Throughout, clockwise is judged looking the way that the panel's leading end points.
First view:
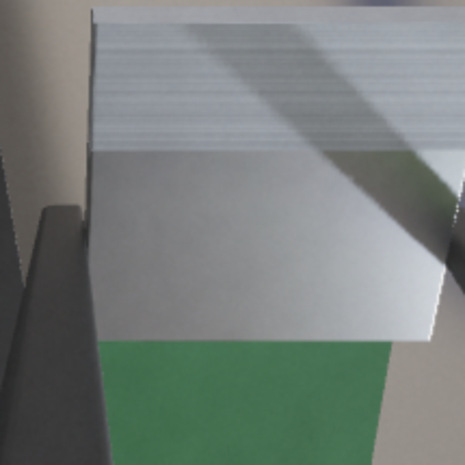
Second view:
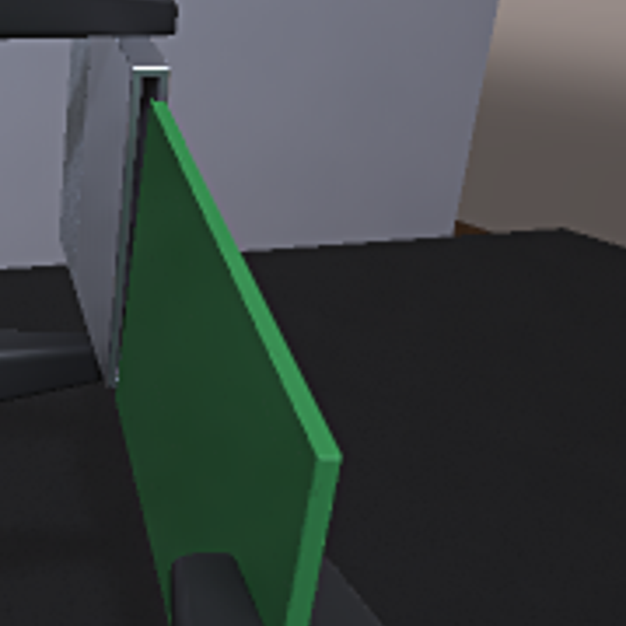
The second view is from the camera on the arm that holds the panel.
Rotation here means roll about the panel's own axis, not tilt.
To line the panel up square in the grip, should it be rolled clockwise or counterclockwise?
counterclockwise
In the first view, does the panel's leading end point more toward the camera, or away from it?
toward
